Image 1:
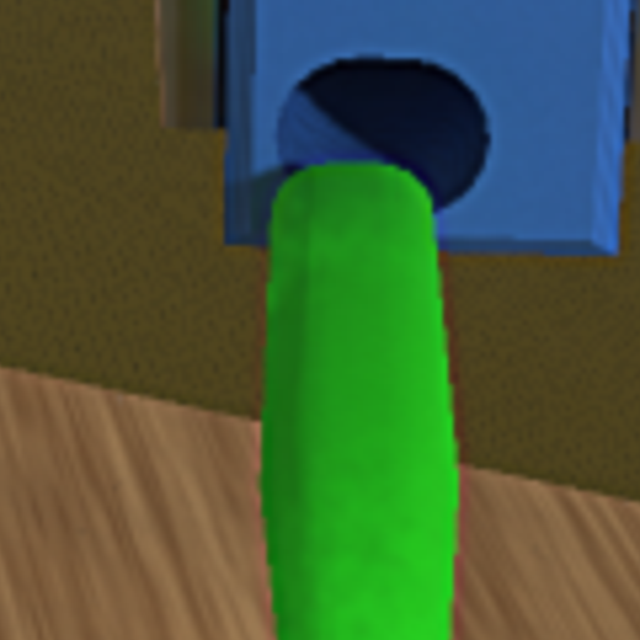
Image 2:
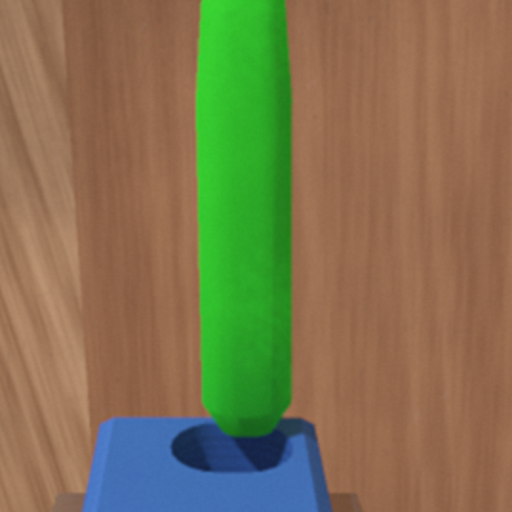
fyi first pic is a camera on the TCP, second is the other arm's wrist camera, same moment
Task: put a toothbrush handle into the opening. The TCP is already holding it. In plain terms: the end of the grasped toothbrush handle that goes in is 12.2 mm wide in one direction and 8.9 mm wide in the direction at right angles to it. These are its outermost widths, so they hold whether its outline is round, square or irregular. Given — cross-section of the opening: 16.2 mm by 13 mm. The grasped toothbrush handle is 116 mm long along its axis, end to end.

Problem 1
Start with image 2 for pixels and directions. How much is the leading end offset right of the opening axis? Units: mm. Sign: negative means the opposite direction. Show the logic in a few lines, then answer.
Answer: Leading end at (247, 427), opening at (231, 446)
Gap along the axis ≈ 0.2 mm
Pushed straight in, it lands at (247, 428)
Its miss has a component of 15.2 px right
Scale that way ≈ 7.44 px/mm
Offset = 15.2 / 7.44 = 2.0 mm
Answer: 2.0
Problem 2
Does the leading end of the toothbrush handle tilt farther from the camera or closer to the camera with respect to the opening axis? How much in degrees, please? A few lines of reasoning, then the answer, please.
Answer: If it were straight, the toothbrush handle would be seen about 62° from end-on
It's seen about 62° from end-on
Its back end leans 62 - 62 = 0°
Answer: 0 deg
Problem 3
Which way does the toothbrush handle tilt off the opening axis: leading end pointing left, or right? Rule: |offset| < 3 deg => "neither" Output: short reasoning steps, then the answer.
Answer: Leading end at (247, 427)
50 mm back along its center line: (243, 61)
If it were straight, that would be at (251, 61)
The difference has a component of 7.2 px left
At about 8.03 px/mm, that's 7.2 / 8.03 = 0.9 mm
Its back end leans asin(0.9 / 50) = 1° that way, so its leading end points right
Answer: neither
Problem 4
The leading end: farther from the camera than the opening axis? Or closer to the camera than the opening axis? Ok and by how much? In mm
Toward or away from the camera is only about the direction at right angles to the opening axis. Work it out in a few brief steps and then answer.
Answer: Image 2: leading end at (247, 427), opening at (231, 446)
Image 1: leading end at (351, 197), opening at (382, 138)
Let g be the gap along the axis, d the offset away from image 2's camera, and s the offset to the right in image 2
s ≈ 2.0 mm
In image 2 it looks 2.6 mm out along the axis: 0.87 g + 0.49 d = 2.6
In image 1 it looks 4.5 mm out along the axis: 0.36 g + 0.93 d - 0.07 s = 4.5
Solving: g = 0.2 mm, d = 4.9 mm
Answer: farther, 4.9 mm
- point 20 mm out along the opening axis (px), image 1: (383, 243)
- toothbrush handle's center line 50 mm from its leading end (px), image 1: (360, 525)
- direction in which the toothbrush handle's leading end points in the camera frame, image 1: [-0.03, -0.26, 0.96]
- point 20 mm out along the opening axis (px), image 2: (232, 304)
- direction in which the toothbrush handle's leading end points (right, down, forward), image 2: [0.02, 0.97, 0.25]
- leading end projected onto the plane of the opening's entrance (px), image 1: (351, 196)
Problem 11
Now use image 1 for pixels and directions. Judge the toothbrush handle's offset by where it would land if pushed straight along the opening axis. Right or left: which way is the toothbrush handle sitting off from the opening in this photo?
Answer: left
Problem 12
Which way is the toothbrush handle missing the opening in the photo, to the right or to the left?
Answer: It's missing it to the left.
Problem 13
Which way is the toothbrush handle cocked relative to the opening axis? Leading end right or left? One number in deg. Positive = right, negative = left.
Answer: -1
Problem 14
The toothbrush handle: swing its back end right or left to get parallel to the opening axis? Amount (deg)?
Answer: left, 1 deg
